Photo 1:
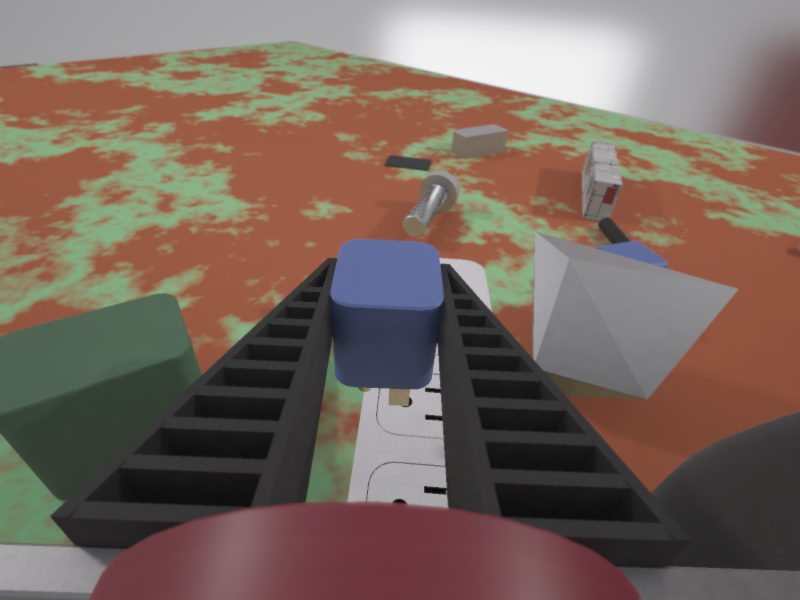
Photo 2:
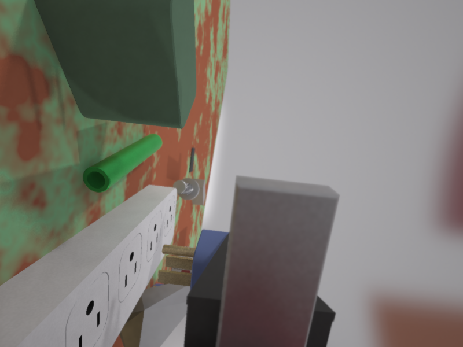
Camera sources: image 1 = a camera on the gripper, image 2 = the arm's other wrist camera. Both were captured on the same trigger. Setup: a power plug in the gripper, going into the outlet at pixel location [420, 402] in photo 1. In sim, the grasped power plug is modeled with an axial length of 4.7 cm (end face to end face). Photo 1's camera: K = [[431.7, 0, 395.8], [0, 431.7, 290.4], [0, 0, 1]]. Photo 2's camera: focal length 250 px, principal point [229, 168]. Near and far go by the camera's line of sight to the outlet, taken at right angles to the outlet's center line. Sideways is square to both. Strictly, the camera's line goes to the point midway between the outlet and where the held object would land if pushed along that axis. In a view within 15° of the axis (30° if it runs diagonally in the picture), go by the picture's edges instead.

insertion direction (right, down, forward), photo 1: [-0.05, 0.79, 0.61]
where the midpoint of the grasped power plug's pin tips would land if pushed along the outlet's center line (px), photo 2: [122, 254]
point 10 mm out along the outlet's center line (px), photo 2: [148, 268]
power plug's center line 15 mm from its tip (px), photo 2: [191, 262]
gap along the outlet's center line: 20.8 mm
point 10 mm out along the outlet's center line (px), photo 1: [423, 385]
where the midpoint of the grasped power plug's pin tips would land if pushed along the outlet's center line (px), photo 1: [381, 426]
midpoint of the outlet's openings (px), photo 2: [131, 265]

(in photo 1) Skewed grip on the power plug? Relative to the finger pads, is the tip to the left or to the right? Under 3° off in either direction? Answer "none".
none
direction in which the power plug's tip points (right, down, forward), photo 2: [-0.99, -0.12, 0.02]

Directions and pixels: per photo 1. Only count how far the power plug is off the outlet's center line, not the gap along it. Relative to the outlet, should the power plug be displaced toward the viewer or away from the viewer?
Away from the viewer

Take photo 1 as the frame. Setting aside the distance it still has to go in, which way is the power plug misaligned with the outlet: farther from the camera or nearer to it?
Nearer
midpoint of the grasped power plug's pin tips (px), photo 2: [162, 259]
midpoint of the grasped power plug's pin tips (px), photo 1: [382, 387]
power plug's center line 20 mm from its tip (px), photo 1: [385, 344]
